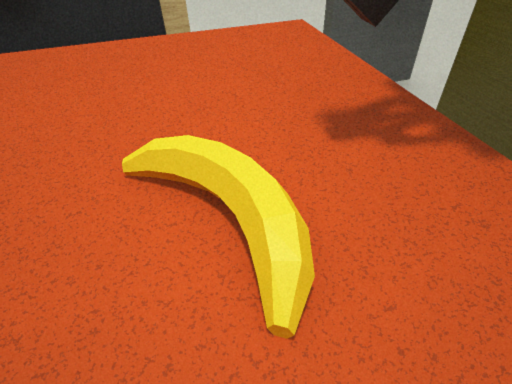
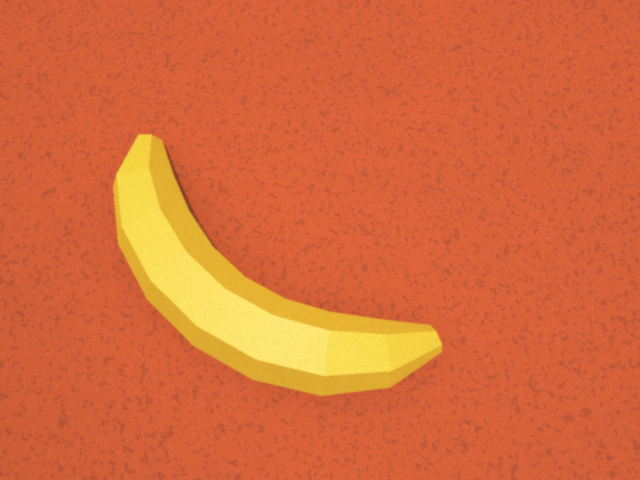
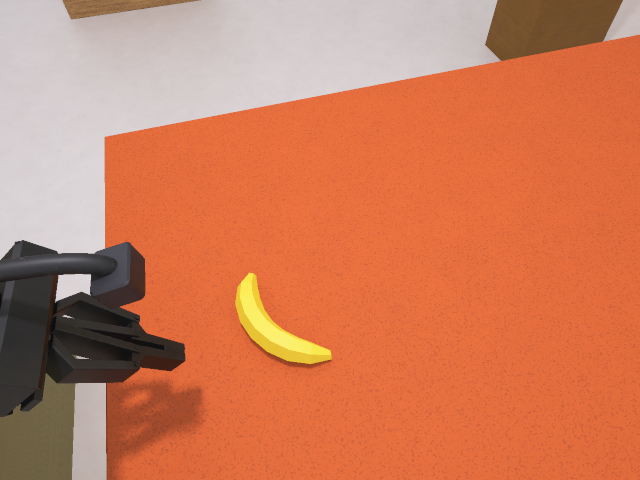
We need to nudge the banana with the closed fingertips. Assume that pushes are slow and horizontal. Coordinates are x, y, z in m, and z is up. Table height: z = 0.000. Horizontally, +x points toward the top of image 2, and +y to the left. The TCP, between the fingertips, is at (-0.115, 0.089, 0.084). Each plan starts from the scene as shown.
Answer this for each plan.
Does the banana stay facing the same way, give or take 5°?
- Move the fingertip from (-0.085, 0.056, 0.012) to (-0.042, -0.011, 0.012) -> No.
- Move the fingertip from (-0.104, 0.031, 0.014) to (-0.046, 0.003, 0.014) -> No.
